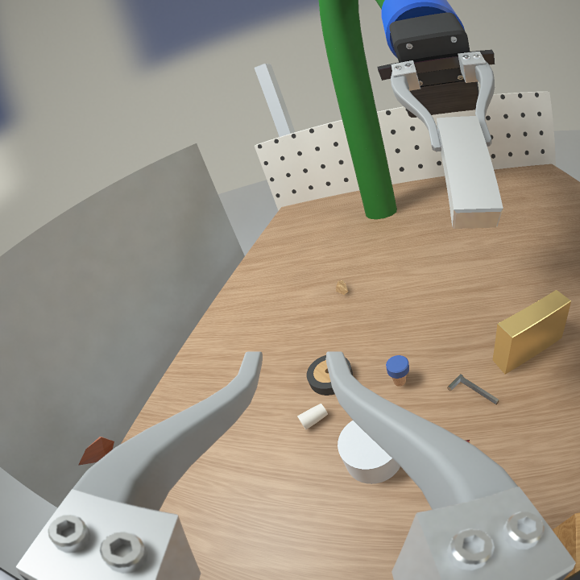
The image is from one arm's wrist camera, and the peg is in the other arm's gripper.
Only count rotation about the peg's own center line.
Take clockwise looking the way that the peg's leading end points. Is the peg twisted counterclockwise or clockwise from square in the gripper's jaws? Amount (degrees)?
5 deg counterclockwise
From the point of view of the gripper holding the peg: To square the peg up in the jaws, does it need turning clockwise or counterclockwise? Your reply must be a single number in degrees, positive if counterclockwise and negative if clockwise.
-5
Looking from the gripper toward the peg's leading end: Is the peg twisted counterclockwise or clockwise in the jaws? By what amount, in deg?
5 deg counterclockwise
